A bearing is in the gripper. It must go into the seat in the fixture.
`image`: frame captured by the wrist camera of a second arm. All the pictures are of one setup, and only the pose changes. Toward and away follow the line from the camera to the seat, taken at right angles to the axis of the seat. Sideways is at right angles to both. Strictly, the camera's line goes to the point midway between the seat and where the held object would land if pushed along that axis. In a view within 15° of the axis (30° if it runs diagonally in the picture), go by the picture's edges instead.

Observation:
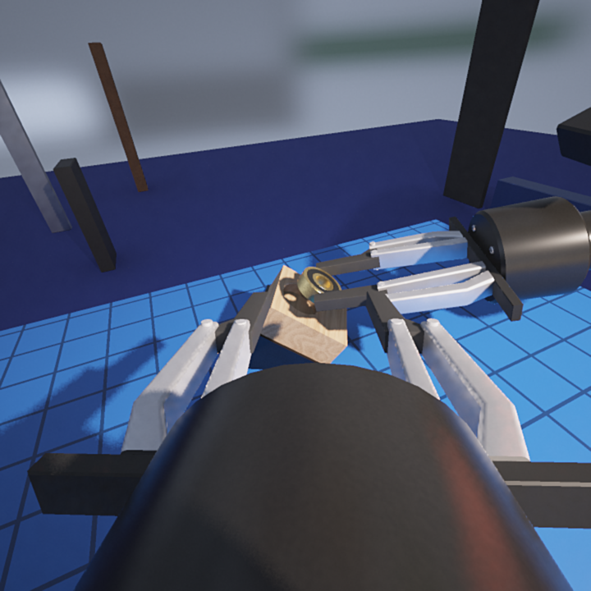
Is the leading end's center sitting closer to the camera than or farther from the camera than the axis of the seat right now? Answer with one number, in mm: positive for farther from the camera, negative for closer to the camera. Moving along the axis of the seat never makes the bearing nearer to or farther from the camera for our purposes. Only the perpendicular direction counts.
-12.3

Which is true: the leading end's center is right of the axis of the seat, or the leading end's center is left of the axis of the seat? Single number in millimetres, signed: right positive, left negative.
6.2

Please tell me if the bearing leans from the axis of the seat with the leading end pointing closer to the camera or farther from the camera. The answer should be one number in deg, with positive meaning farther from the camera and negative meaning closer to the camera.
-2.1

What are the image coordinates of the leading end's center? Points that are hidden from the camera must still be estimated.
(316, 291)

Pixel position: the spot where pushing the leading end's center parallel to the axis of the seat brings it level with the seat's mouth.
(303, 308)

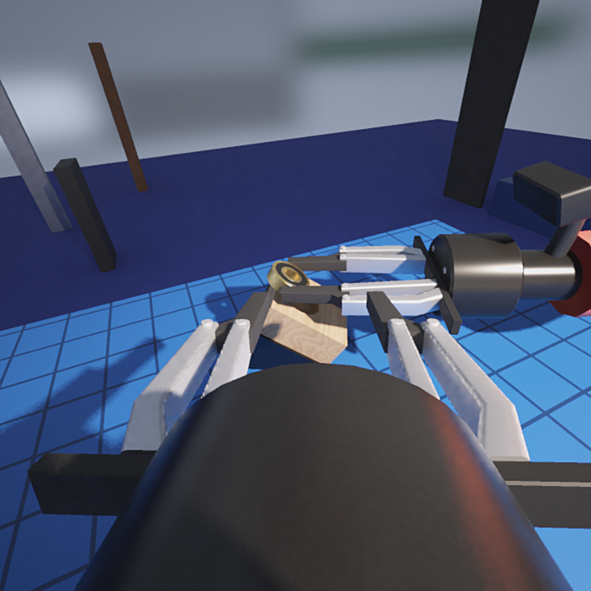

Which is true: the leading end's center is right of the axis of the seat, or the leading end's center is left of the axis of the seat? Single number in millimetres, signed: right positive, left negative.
-19.2

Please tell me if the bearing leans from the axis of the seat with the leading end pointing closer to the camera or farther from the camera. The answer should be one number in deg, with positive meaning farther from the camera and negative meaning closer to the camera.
-4.0

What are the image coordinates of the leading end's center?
(285, 283)

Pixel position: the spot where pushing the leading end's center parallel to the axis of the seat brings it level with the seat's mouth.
(282, 288)

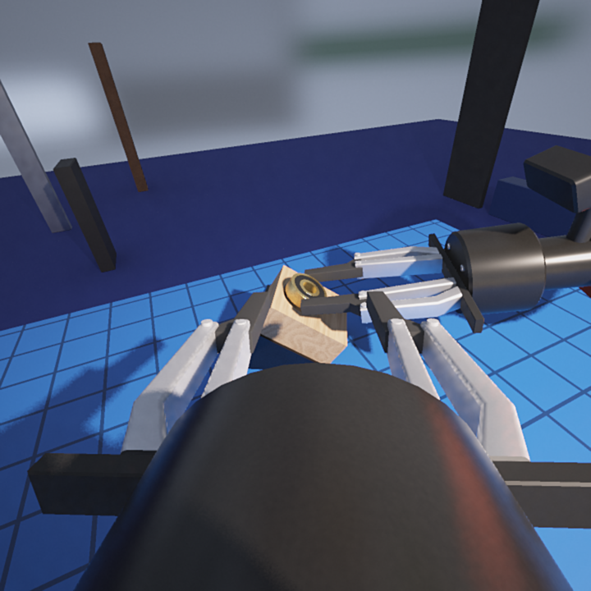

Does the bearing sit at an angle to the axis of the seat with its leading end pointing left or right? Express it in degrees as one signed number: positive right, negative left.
-0.5

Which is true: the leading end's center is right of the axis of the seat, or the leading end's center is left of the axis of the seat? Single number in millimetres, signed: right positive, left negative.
-0.1

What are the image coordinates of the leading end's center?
(303, 296)

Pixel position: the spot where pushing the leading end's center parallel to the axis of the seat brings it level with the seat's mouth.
(302, 297)

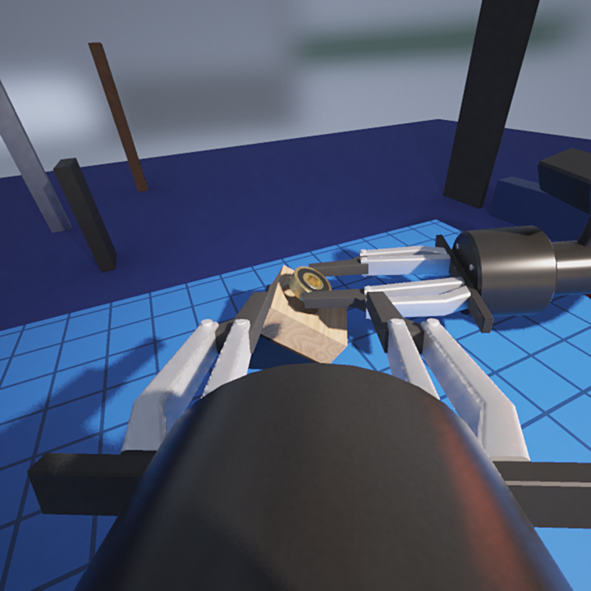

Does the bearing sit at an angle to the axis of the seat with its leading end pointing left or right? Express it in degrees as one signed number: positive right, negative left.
1.0

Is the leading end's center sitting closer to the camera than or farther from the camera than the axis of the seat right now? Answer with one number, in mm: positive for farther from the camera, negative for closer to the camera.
-2.2

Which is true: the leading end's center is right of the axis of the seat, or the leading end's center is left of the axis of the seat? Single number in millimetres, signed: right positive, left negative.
-0.8

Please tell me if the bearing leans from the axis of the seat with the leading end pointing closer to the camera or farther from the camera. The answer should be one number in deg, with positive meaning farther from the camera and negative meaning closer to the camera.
1.3

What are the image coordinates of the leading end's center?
(307, 289)

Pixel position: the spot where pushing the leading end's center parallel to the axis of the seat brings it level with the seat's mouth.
(300, 298)

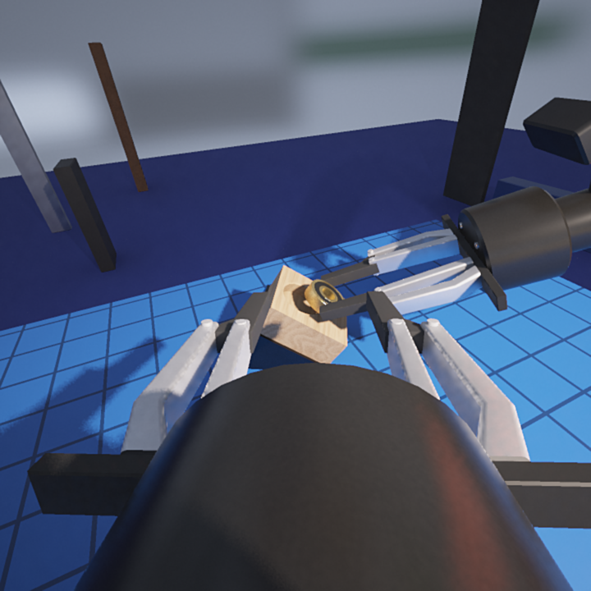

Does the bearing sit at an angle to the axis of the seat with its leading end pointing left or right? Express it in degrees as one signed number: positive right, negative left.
-1.9

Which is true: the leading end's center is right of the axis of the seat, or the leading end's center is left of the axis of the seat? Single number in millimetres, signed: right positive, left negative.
16.3

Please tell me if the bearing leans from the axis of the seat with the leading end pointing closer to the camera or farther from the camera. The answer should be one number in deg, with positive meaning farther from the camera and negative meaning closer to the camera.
-3.2

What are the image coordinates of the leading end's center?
(321, 302)

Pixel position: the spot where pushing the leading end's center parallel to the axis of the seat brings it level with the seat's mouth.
(318, 305)

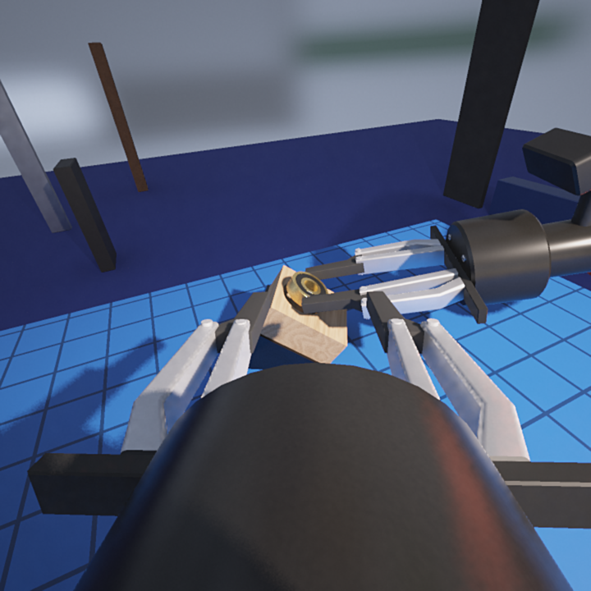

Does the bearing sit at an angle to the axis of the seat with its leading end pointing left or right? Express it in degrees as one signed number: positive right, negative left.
0.0

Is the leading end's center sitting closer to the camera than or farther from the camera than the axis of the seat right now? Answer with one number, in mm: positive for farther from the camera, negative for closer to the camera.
0.0

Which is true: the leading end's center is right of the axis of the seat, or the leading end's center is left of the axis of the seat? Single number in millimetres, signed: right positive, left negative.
0.0

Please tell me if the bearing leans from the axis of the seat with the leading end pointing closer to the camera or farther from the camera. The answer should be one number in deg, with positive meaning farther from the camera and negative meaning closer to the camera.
0.0

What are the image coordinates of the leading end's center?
(304, 294)

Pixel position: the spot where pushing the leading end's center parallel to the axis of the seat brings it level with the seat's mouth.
(302, 297)

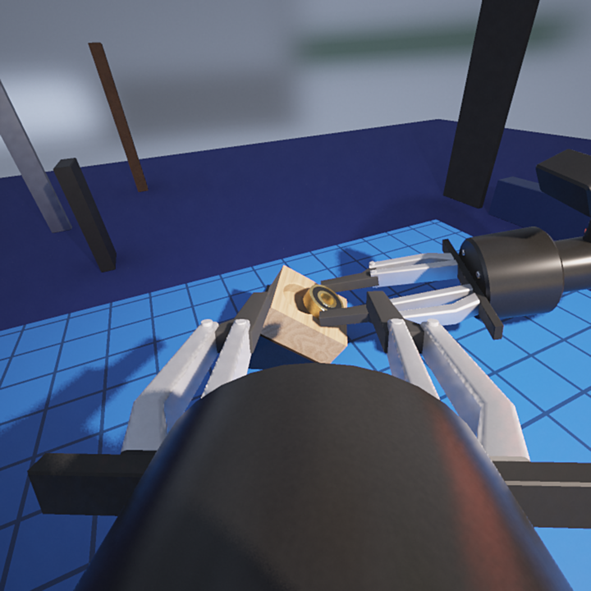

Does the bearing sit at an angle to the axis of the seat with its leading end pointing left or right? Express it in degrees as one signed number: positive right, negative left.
0.0

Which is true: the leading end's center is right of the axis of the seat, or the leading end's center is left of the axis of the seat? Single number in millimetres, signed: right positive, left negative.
18.4

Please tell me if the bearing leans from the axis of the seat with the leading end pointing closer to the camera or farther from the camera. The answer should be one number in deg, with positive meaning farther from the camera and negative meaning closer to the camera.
0.0

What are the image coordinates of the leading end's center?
(320, 307)

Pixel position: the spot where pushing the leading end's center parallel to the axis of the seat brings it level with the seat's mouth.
(320, 307)

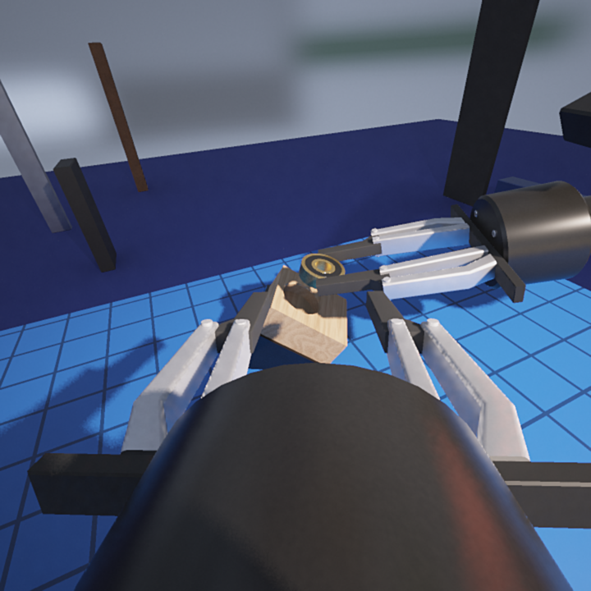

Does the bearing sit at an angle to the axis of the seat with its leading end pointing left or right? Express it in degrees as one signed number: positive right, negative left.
15.7

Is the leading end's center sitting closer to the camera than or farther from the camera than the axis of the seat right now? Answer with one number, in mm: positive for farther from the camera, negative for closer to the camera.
-6.1

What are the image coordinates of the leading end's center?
(319, 276)

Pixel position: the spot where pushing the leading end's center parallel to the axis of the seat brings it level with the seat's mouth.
(301, 302)
